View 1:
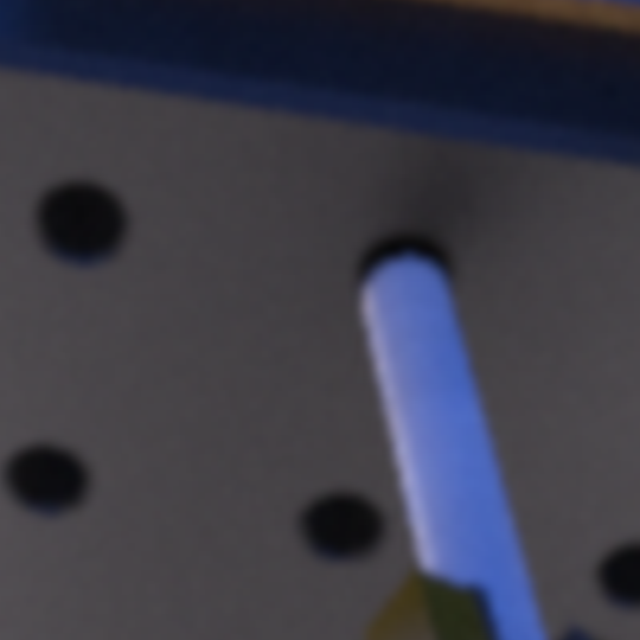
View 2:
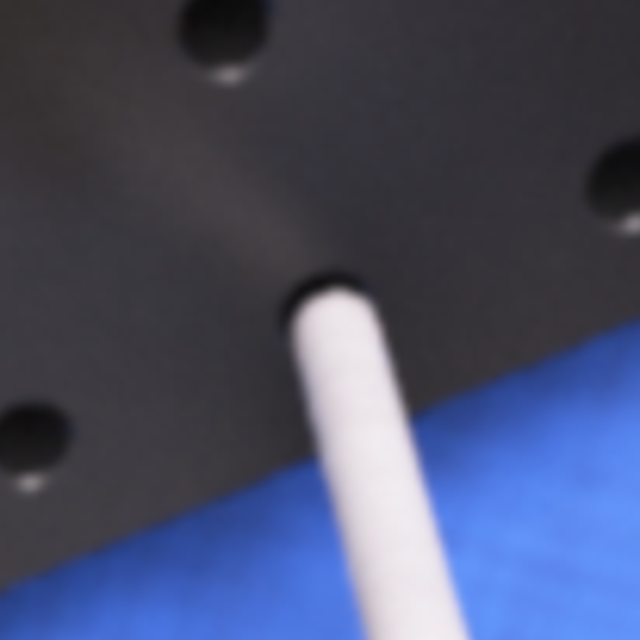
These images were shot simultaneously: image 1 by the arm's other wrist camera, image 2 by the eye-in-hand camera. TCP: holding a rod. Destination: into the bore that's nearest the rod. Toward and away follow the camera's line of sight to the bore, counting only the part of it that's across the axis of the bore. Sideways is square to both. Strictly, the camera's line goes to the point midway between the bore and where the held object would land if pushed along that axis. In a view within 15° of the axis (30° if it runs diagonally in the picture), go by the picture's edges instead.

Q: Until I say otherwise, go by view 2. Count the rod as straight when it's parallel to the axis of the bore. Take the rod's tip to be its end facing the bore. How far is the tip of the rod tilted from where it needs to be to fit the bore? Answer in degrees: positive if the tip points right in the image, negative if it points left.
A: +9°
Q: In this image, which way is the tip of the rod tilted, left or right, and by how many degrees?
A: Right, 9 degrees
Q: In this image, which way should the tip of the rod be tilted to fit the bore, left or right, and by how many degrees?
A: Left, 9 degrees
